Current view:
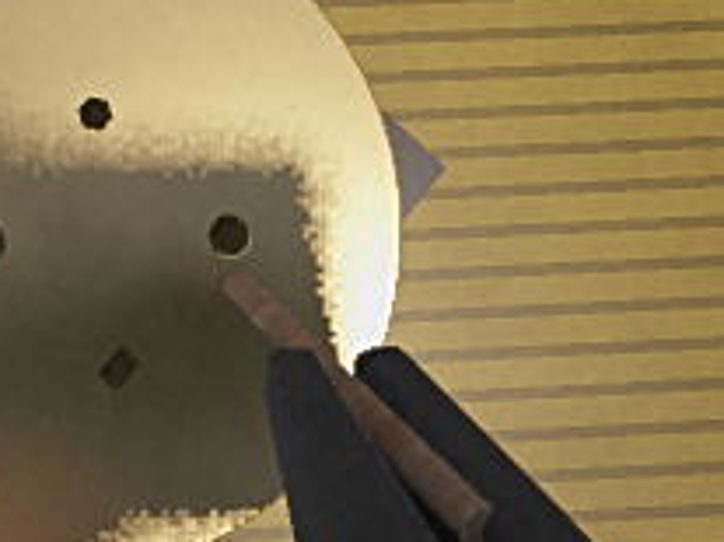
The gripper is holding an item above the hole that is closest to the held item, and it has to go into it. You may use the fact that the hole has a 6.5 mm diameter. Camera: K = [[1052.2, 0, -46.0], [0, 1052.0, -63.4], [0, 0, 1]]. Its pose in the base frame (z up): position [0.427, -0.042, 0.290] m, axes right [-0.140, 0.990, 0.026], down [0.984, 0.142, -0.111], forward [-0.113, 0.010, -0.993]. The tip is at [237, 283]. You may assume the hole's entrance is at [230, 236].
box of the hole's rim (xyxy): [210, 216, 249, 256]
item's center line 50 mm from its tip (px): [408, 455]
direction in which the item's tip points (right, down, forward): [-0.14, -0.08, 0.99]
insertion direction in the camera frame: [-0.03, 0.11, 0.99]
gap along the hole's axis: 0.6 mm
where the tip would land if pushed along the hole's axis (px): [235, 282]

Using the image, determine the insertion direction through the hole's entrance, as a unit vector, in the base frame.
[0.00, 0.00, -1.00]

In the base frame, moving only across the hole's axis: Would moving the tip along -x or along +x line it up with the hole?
-x

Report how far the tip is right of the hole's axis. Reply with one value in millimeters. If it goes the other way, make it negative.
0.7

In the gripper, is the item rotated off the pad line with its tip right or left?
left

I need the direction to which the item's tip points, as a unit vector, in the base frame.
[-0.17, -0.14, -0.98]

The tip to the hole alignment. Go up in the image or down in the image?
up

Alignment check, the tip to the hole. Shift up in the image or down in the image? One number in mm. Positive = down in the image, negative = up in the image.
-7.5

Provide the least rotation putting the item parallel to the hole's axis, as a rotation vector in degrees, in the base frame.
[8, -10, 0]

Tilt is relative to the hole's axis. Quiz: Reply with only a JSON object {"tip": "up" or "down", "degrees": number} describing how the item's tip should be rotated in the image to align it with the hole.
{"tip": "down", "degrees": 11}

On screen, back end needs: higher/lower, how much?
Higher, 11°

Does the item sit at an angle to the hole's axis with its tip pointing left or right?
left

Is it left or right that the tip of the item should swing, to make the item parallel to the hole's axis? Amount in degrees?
right, 7°
